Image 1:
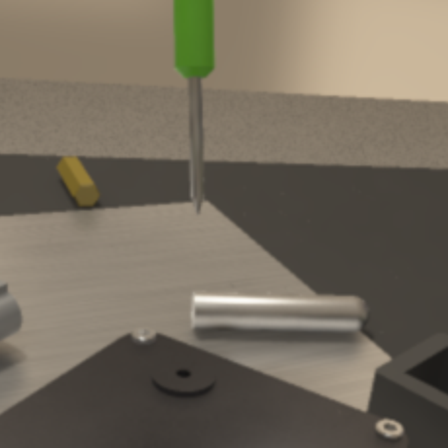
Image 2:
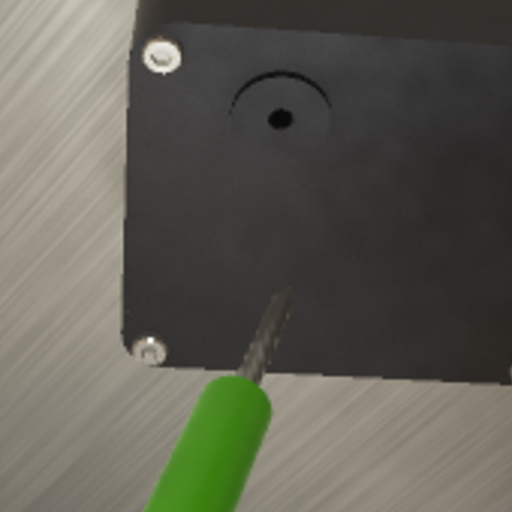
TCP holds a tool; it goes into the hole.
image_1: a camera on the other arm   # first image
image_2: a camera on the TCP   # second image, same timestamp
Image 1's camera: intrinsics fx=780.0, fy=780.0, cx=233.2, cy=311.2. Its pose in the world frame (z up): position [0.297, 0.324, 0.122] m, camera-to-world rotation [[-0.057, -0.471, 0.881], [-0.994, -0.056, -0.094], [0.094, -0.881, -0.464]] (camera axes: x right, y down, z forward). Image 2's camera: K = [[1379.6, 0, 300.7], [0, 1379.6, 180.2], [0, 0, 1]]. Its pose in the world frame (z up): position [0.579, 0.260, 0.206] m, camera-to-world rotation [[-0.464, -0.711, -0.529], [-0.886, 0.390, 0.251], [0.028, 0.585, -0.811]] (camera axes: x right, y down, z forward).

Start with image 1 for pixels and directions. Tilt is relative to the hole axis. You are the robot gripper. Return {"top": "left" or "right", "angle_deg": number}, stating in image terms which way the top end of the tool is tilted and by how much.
{"top": "left", "angle_deg": 6}
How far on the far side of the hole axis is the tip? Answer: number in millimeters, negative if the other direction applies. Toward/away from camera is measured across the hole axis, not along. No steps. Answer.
0
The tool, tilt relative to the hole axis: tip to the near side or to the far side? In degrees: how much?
17° to the near side
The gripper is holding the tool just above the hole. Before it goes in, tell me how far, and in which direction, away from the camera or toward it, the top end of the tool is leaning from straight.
17 degrees, away from the camera
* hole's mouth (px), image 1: (183, 373)
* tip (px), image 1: (197, 214)
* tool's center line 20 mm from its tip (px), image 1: (196, 126)
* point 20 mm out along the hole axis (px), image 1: (188, 304)
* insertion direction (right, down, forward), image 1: [-0.09, 0.88, 0.46]
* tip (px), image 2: (289, 287)
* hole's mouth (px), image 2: (280, 119)
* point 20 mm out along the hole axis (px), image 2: (282, 190)
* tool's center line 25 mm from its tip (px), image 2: (249, 376)
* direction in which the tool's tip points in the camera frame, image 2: [0.19, -0.37, 0.91]
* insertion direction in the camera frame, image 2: [-0.03, -0.58, 0.81]
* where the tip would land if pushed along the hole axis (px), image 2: (283, 119)
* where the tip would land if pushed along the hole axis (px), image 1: (185, 373)
